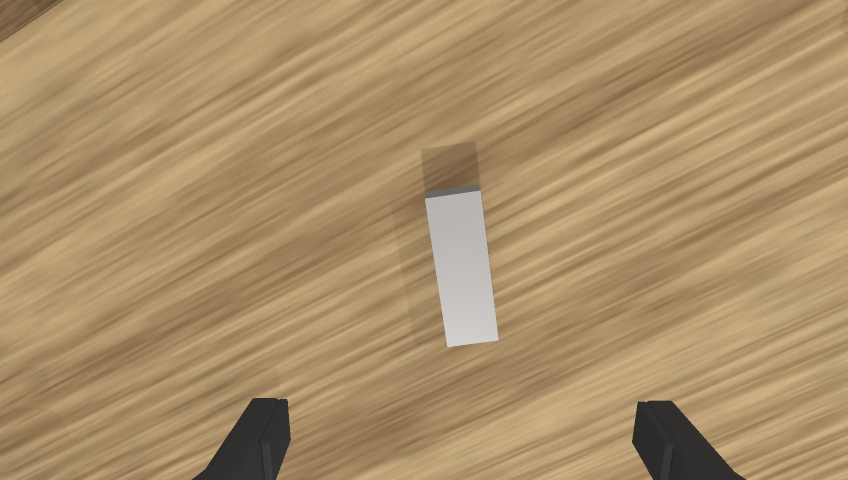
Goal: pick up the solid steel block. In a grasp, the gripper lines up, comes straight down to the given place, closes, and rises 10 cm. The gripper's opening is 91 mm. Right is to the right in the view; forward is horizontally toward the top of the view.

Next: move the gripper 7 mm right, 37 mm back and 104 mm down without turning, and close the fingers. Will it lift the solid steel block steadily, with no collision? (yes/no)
no

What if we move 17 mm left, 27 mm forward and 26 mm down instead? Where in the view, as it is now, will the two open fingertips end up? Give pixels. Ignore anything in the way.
(247, 288) and (555, 290)

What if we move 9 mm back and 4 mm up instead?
(288, 455) and (635, 458)

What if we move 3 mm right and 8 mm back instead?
(303, 444) and (642, 447)

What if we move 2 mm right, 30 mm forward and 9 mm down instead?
(299, 299) and (643, 301)

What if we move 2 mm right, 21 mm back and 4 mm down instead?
(305, 474) and (628, 476)

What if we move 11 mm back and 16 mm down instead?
(306, 417) and (610, 419)
